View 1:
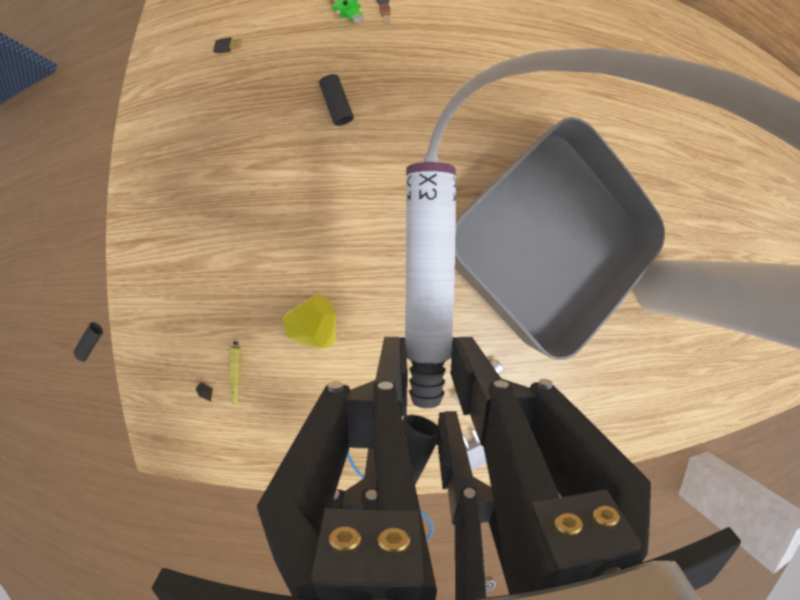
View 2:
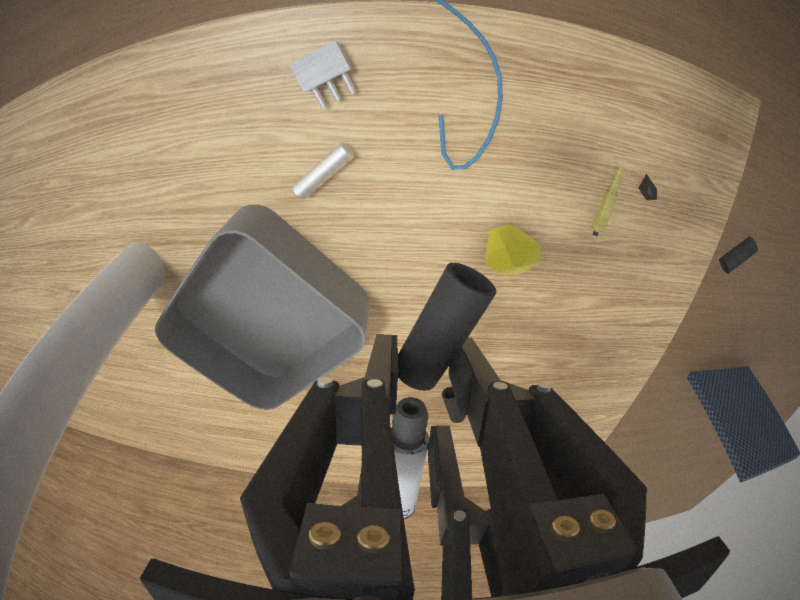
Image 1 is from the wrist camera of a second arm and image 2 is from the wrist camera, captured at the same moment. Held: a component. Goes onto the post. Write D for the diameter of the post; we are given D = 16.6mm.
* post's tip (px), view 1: (426, 402)
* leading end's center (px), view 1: (422, 425)
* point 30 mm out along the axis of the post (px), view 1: (423, 457)
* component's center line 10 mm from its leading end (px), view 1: (415, 441)
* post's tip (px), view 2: (411, 407)
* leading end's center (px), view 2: (415, 372)
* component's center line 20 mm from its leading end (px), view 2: (436, 339)
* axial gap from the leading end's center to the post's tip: 15.4 mm
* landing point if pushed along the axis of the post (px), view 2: (412, 396)
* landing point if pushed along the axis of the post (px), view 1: (423, 396)

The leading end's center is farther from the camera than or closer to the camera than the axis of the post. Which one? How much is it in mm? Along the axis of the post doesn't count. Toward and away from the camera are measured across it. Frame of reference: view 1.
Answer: 6.6 mm farther

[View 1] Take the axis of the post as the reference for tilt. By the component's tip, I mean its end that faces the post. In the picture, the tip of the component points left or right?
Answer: right

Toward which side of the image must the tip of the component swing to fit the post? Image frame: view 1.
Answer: Left

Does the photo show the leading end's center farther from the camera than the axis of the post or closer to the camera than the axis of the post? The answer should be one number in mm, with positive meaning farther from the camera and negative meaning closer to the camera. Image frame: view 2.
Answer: 6.7

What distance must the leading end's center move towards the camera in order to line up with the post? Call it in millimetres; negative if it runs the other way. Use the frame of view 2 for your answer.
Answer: 6.7

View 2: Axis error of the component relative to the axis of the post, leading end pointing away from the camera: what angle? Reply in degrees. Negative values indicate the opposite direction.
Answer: -4

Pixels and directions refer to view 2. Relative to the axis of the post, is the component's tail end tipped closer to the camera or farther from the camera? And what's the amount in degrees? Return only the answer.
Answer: 4° farther
